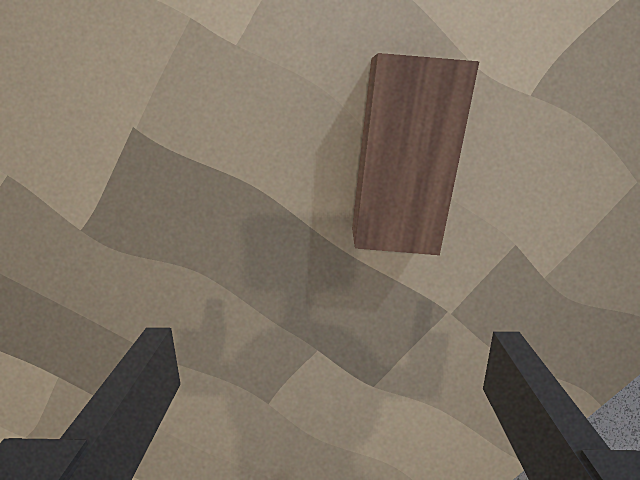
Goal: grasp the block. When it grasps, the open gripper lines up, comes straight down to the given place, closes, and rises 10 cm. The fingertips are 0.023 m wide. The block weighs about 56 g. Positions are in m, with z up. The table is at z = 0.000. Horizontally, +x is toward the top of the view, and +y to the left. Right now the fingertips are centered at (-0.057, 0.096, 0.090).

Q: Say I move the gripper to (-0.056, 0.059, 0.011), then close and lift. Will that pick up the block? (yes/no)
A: no

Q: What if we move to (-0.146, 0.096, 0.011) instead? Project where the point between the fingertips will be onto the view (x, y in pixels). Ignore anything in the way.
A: (329, 396)

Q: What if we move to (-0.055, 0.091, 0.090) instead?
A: (346, 354)

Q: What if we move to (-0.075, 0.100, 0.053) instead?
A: (321, 337)

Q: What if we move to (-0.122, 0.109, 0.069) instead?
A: (301, 448)
